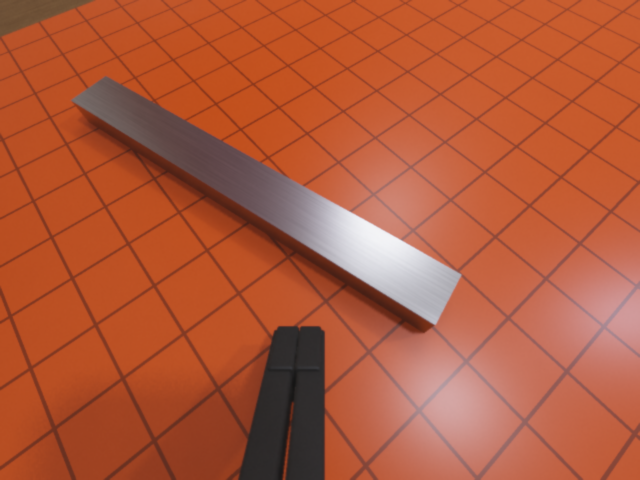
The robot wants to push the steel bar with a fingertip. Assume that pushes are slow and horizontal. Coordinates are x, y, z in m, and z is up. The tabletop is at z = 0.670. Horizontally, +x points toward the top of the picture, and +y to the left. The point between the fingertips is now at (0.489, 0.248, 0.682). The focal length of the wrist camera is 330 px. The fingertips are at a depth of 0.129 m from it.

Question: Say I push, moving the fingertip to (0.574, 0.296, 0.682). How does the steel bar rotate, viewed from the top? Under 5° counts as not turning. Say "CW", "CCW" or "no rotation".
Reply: no rotation

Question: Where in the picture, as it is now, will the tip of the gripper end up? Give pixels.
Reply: (210, 169)
